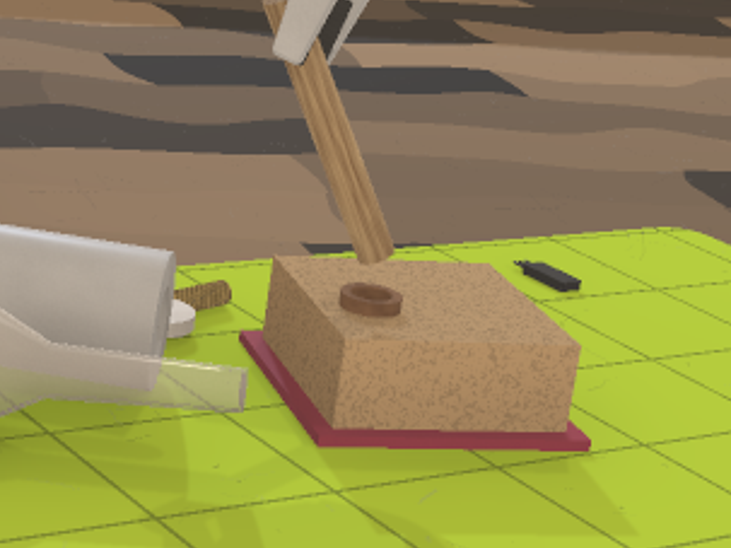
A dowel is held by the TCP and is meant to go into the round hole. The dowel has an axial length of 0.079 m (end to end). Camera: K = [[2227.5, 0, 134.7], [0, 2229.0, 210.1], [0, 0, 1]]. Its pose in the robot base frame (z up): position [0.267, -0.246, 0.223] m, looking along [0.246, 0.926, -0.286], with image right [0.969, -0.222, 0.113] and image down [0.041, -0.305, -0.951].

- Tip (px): (376, 254)
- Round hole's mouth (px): (371, 293)
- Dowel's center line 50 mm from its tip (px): (317, 94)
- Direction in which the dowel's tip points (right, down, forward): [0.35, 0.86, 0.36]
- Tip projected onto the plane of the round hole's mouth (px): (371, 291)
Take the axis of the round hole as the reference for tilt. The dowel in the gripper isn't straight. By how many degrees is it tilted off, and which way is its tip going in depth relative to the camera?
10°, tip away from the camera
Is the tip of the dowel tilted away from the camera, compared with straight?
Yes
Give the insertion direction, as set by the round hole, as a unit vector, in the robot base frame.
[0.00, 0.00, -1.00]
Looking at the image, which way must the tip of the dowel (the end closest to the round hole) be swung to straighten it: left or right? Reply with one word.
left
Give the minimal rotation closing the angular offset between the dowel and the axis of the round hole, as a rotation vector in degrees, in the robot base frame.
[1, 28, 0]
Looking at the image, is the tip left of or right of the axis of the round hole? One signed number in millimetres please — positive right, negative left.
-0.3
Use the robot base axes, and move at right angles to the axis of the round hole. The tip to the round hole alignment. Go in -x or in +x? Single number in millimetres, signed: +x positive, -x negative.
-0.5
